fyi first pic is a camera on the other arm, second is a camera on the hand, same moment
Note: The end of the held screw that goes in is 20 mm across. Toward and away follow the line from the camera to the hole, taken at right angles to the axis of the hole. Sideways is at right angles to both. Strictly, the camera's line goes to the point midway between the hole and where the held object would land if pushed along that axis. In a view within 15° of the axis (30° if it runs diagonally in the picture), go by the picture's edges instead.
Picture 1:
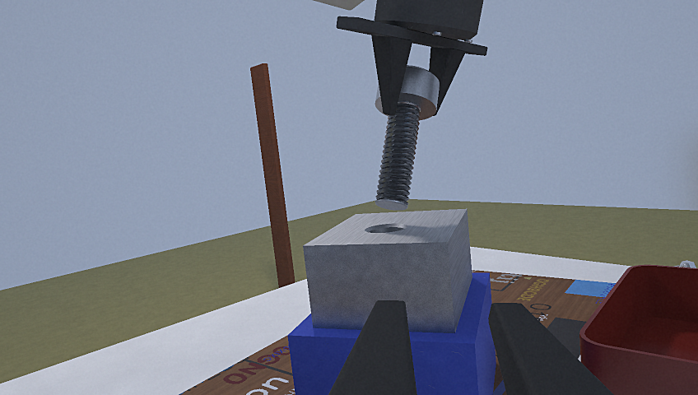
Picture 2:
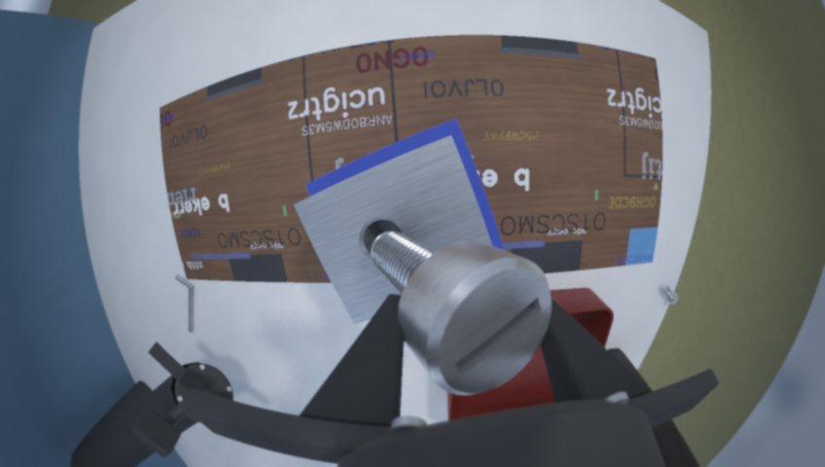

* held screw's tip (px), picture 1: [391, 206]
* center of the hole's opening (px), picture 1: [386, 228]
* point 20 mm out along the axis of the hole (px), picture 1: [382, 194]
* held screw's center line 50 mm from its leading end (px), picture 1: [402, 127]
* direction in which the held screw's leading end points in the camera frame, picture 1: [-0.16, 0.95, -0.25]
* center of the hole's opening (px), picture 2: [382, 240]
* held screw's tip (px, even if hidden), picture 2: [389, 250]
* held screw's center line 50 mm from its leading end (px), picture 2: [438, 288]
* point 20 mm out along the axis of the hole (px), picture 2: [375, 254]
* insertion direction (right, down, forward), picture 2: [0.07, -0.27, 0.96]
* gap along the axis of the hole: 12.0 mm
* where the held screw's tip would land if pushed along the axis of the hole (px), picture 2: [393, 243]
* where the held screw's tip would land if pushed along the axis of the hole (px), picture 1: [393, 226]
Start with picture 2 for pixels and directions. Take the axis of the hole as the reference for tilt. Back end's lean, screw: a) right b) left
a
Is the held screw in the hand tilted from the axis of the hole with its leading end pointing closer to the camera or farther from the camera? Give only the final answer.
farther
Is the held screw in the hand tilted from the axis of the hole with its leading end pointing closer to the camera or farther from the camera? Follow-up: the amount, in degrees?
farther, 16°
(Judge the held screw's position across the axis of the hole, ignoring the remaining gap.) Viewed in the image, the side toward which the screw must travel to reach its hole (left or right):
Left
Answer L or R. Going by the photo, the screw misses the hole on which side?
R
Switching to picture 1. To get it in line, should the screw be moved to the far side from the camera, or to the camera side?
To the camera side, 3.6 mm.
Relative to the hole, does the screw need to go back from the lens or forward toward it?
Forward toward the lens, 3.6 mm.
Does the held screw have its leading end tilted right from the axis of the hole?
no
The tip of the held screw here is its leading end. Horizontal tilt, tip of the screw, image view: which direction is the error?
Left
